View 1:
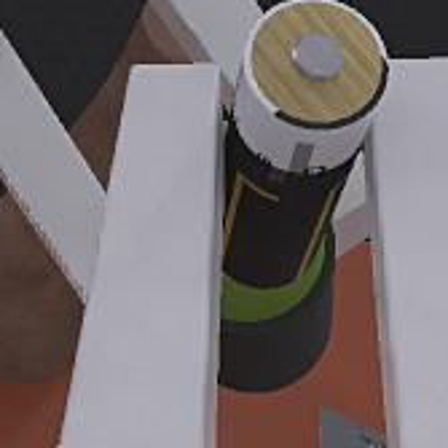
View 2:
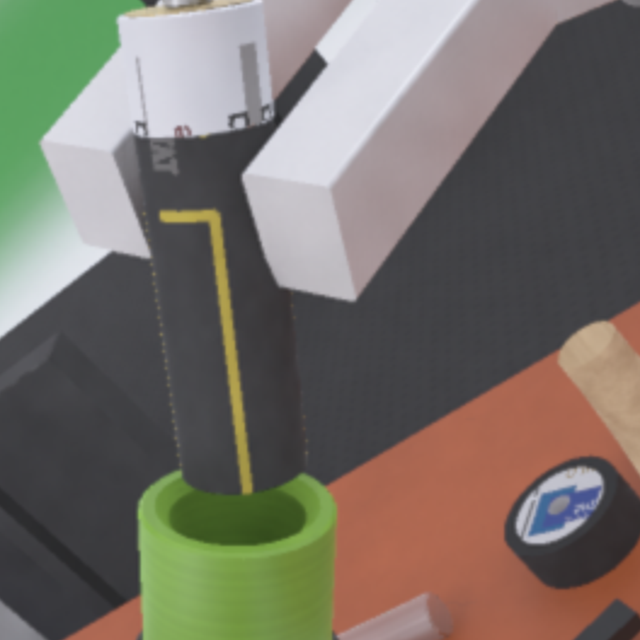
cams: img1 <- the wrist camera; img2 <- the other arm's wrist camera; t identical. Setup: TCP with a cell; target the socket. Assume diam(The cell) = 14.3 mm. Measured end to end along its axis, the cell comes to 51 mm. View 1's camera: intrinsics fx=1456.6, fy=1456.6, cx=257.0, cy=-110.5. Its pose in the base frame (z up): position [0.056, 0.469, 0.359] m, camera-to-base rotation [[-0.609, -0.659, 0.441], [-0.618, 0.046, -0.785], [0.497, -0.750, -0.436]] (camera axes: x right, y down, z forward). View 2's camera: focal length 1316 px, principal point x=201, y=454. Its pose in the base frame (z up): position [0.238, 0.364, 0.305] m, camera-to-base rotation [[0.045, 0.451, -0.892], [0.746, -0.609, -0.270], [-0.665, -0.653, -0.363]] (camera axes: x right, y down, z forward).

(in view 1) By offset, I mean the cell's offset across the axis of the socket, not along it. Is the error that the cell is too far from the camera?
No
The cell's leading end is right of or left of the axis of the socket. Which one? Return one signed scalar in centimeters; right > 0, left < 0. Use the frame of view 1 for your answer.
0.21
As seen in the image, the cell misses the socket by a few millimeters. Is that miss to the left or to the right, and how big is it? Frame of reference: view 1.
To the right, 2.1 mm
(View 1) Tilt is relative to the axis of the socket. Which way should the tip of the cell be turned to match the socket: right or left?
Right
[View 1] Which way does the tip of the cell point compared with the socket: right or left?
Left
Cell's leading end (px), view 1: x=262, y=233
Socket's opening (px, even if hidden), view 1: x=242, y=195
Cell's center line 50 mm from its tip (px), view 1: x=316, y=60
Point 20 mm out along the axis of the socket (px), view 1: x=235, y=133
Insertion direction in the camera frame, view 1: [0.03, 0.54, 0.84]
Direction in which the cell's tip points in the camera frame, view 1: [-0.10, 0.54, 0.84]
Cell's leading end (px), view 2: x=245, y=470
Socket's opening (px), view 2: x=237, y=503
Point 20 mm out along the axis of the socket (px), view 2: x=237, y=332
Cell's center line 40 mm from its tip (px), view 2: x=201, y=109
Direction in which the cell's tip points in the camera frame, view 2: [0.12, 0.92, 0.38]
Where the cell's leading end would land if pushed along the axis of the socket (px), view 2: x=245, y=477
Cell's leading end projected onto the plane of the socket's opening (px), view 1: x=263, y=236
